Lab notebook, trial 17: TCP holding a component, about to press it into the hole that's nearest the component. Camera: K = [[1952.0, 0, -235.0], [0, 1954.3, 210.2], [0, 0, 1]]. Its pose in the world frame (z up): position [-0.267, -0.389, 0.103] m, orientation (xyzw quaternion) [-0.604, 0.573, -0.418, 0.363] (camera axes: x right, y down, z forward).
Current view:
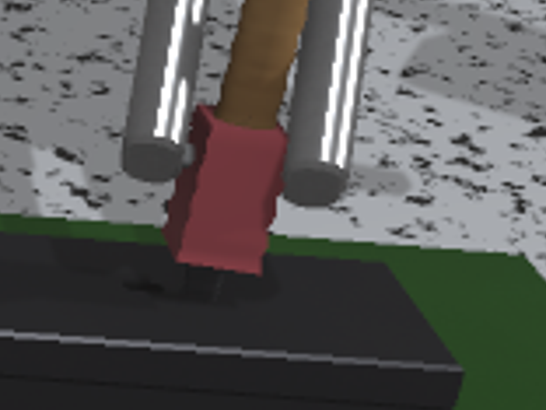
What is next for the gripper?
Swing the component's back end 4 degrees left and 3 degrees to the near side, pivoting on its bottom. Move the component 0.59 cm left. Then slide it straight in.
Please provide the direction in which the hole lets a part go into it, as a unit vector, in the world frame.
[0.00, 0.00, -1.00]
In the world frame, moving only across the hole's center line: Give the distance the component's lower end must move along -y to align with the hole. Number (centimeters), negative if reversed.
-0.56
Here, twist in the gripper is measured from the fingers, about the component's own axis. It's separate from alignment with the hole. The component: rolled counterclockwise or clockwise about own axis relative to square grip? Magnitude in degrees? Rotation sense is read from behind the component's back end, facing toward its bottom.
Hard to tell from this view: probably between 8 degrees counterclockwise and 51 degrees counterclockwise. A closer look or another angle would help.
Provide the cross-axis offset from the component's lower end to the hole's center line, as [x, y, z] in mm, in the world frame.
[2.0, 5.6, 0.0]
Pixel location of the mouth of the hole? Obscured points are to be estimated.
[143, 287]
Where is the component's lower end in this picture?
[197, 296]
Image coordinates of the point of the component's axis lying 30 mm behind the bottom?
[268, 32]
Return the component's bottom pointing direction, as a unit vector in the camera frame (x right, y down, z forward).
[-0.16, 0.92, 0.35]
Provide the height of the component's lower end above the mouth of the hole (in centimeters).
0.03 cm
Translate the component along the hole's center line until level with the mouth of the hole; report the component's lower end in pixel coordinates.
[197, 298]
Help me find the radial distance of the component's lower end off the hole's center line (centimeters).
0.59 cm
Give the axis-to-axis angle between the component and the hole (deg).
5 degrees
